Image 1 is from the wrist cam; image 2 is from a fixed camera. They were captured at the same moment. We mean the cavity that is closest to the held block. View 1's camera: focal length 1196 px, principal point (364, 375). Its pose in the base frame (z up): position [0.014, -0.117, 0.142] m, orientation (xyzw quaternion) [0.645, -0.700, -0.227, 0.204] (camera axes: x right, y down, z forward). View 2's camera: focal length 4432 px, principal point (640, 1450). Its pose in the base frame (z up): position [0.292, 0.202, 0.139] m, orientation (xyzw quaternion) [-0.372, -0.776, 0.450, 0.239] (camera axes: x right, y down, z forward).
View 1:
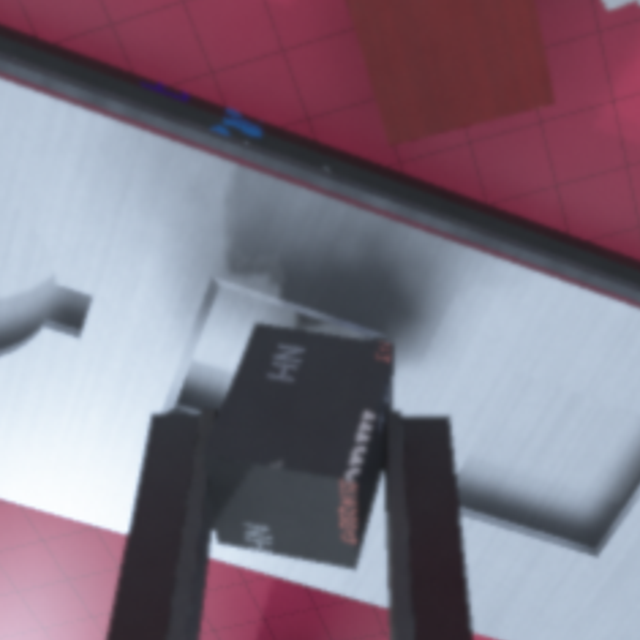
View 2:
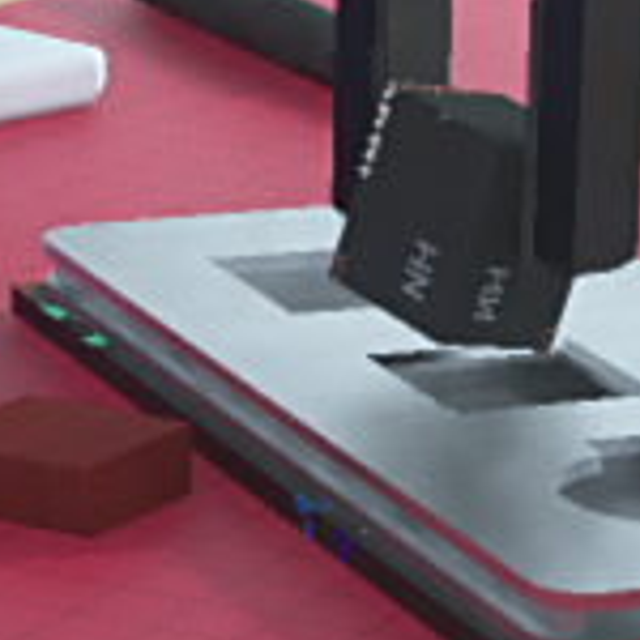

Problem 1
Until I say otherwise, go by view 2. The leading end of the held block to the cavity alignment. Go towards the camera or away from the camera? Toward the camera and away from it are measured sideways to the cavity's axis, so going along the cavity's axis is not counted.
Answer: towards

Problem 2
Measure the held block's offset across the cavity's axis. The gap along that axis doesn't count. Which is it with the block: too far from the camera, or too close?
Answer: Too far from the camera, 3.0 mm.

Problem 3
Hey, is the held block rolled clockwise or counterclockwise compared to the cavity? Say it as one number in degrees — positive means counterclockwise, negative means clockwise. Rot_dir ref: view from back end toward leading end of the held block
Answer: 21

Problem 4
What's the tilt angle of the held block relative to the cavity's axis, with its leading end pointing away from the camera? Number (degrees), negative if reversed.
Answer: 0

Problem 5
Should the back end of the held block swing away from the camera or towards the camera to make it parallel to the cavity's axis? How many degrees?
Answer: 0°

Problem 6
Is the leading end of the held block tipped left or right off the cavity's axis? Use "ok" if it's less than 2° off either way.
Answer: left

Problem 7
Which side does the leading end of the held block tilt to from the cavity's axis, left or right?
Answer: left
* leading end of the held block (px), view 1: (326, 381)
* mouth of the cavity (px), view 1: (270, 377)
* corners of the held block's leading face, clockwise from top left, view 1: (255, 321), (394, 343), (392, 436), (264, 414)
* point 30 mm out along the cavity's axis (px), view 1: (251, 529)
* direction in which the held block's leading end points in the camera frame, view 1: [0.22, -0.72, 0.66]
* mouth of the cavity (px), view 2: (511, 374)
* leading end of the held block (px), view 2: (439, 314)
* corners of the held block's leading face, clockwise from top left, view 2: (327, 276), (441, 285), (550, 352), (437, 345)
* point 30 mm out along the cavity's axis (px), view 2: (518, 90)
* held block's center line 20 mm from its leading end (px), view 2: (497, 135)
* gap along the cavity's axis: 5.5 mm
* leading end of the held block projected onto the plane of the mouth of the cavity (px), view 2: (438, 364)
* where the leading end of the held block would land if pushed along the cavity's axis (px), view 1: (327, 357)
